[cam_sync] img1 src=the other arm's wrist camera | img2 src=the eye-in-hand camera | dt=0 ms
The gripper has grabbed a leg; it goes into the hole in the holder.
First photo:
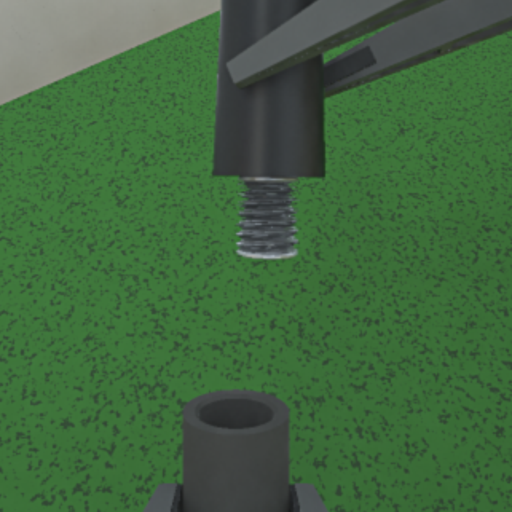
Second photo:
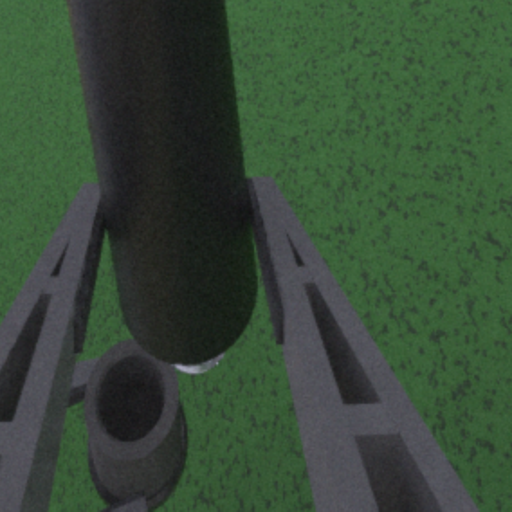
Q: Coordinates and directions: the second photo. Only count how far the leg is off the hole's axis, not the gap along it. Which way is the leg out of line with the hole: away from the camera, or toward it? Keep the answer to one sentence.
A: It is out of line toward the camera.
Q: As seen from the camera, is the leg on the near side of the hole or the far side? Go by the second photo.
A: near
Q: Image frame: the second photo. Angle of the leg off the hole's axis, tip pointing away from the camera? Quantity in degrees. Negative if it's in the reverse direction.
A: 1
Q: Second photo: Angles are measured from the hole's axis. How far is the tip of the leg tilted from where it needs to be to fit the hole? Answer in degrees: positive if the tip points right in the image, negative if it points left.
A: +3°
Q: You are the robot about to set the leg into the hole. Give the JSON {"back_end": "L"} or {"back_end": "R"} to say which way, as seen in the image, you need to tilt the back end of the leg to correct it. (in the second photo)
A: {"back_end": "R"}
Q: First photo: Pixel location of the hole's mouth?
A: (235, 409)
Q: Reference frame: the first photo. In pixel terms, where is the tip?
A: (267, 254)
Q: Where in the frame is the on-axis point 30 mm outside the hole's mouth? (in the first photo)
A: (235, 274)
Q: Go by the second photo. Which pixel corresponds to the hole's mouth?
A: (131, 394)
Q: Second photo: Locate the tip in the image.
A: (195, 330)
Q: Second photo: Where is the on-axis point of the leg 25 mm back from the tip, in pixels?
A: (185, 264)
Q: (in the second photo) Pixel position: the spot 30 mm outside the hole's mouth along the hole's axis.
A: (121, 324)
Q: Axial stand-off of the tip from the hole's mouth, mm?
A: 33 mm
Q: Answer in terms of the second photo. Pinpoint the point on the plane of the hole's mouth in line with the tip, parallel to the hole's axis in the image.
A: (199, 407)
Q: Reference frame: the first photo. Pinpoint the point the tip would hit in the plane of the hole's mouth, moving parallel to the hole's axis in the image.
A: (267, 384)
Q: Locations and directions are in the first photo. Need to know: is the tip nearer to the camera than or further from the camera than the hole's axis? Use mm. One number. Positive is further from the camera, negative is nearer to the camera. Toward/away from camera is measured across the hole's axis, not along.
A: 15
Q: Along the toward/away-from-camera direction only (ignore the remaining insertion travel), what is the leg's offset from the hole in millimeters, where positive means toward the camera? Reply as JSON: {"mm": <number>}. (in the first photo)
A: {"mm": -15}
